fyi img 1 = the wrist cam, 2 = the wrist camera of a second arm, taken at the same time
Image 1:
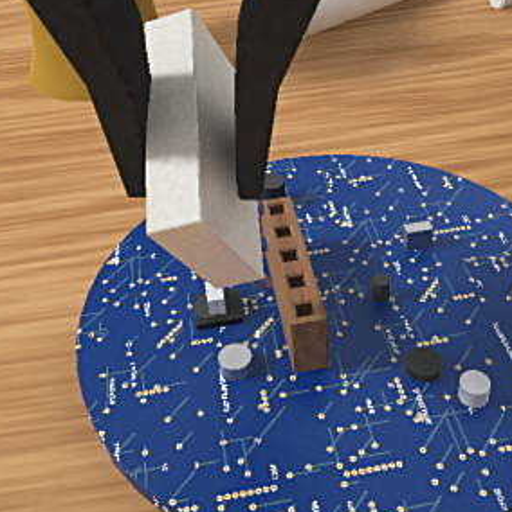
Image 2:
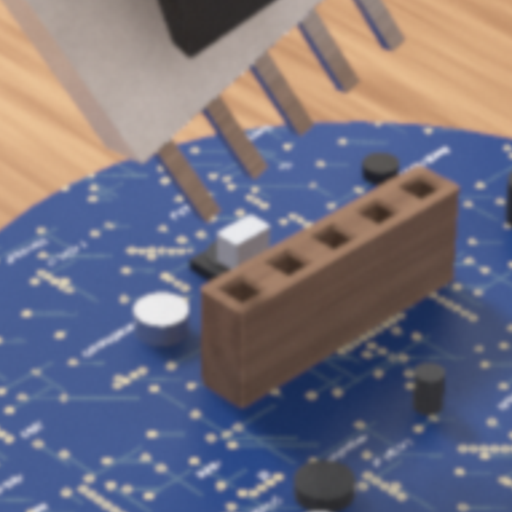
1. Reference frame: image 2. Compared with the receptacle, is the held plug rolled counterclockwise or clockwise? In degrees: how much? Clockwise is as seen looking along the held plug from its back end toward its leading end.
9° clockwise
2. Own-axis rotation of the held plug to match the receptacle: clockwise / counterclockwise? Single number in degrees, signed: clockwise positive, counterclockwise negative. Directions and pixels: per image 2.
-9
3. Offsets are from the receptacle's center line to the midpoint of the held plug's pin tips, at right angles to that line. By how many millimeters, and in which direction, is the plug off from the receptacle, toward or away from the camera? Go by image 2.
4.0 mm away from the camera
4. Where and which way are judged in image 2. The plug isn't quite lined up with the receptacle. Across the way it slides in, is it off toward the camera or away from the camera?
away
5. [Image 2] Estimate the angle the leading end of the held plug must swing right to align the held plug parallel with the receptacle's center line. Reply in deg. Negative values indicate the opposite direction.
-30
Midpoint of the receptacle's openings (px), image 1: (290, 254)
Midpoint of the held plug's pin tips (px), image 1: (258, 210)
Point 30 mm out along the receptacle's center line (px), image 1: (281, 137)
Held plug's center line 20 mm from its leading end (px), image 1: (218, 166)
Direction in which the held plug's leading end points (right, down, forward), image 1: [0.35, 0.44, 0.83]
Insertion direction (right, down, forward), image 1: [0.07, 0.80, 0.59]
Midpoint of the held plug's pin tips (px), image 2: (302, 128)
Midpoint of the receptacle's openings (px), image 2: (333, 236)
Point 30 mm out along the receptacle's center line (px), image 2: (339, 24)
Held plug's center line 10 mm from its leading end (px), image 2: (262, 66)
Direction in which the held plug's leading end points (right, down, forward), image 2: [0.46, 0.67, 0.57]
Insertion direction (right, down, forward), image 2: [-0.03, 0.78, 0.63]
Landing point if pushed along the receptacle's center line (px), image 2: (301, 217)
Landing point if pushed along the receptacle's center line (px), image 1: (263, 258)
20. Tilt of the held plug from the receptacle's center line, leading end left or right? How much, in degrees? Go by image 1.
18° right
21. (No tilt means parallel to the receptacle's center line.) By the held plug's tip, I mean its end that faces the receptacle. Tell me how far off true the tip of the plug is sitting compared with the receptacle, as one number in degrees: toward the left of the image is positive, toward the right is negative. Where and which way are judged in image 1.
-18°
